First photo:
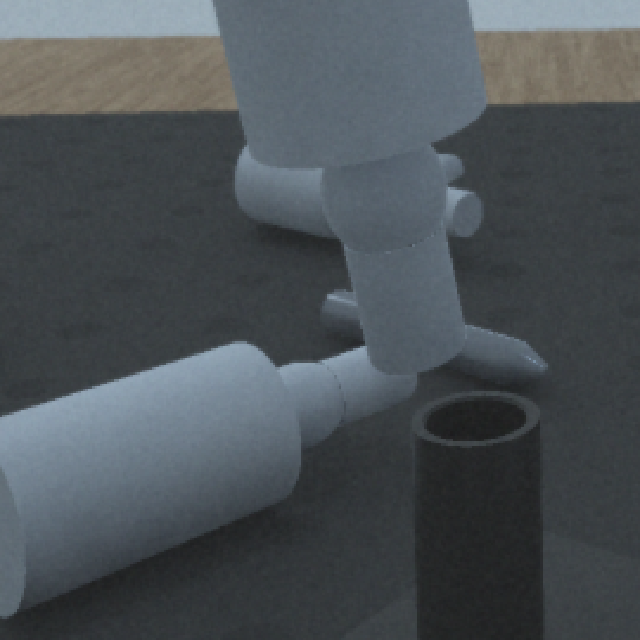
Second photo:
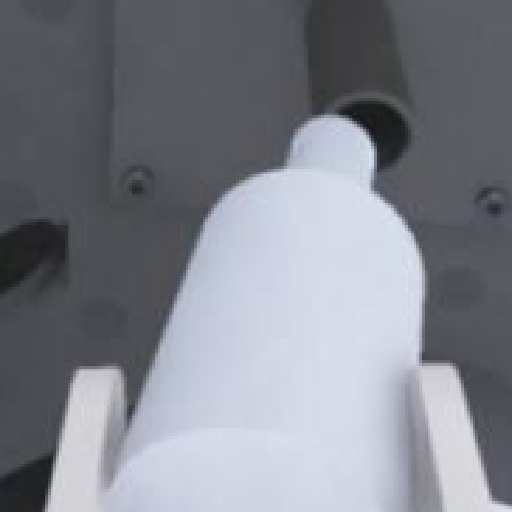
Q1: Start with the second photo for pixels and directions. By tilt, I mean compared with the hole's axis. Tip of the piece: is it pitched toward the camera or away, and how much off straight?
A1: Away, 6°
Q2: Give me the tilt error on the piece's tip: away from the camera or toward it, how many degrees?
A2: Away from the camera, 6°
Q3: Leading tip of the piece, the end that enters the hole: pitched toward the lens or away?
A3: Away
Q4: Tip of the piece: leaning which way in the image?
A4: Right
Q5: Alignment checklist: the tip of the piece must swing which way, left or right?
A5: left
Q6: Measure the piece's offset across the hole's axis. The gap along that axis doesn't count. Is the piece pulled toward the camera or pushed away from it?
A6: pulled
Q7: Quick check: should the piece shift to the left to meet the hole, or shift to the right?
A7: It should shift to the right.
